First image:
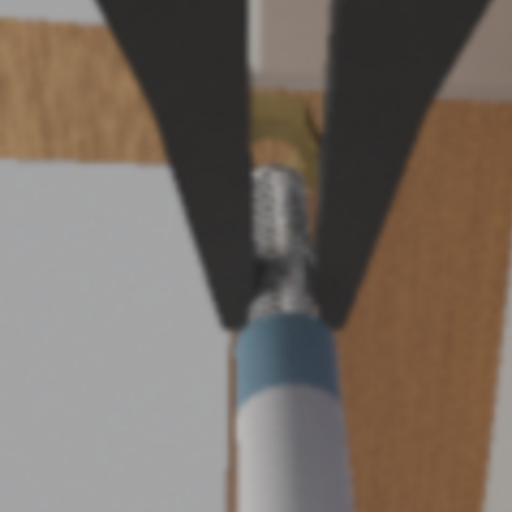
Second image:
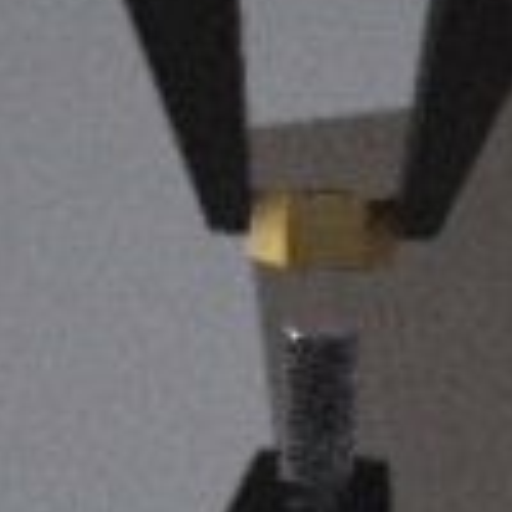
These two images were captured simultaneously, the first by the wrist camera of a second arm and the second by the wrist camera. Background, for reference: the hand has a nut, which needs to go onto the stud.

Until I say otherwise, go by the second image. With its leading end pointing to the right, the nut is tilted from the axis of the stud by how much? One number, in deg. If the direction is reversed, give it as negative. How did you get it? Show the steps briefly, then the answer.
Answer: Leading end at (321, 261)
10 mm back along its center line: (325, 193)
If it were straight, that would be at (323, 193)
The difference has a component of 2.4 px to the right
At about 6.76 px/mm, that's 2.4 / 6.76 = 0.4 mm
Its tail end leans asin(0.4 / 10) = 2° that way, so its leading end points to the left
Answer: -2
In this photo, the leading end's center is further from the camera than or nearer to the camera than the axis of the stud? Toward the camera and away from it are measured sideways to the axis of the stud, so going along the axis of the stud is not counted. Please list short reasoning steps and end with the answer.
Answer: The second image: leading end at (321, 261), stud at (320, 325)
The first image: leading end at (270, 168), stud at (275, 189)
Let g be the gap along the axis, d the offset away from the second image's camera, and s the offset to the right in the second image
s ≈ -0.3 mm
In the second image it looks 9.5 mm out along the axis: 0.98 g + 0.22 d = 9.5
In the first image it looks 4.0 mm out along the axis: 0.6 g - 0.79 d - 0.13 s = 4.0
Solving: g = 9.2 mm, d = 2.0 mm
Answer: further
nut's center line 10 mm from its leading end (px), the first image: (270, 139)
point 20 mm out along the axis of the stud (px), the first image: (271, 126)
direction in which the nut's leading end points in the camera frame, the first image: [0.01, 0.80, -0.60]
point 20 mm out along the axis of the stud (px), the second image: (325, 190)
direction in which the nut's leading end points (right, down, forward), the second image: [-0.07, 0.96, 0.28]
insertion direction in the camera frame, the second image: [-0.03, 0.95, 0.32]
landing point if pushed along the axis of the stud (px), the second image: (319, 322)
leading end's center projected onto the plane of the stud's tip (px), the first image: (272, 198)
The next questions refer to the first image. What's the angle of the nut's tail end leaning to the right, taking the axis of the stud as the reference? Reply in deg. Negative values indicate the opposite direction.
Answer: 2
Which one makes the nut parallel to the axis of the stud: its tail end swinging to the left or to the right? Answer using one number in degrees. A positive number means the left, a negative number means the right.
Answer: 2
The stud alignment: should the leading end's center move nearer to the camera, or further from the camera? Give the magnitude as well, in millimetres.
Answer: nearer, 2.0 mm
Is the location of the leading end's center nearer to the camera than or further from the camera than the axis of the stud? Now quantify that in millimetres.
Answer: further, 2.0 mm
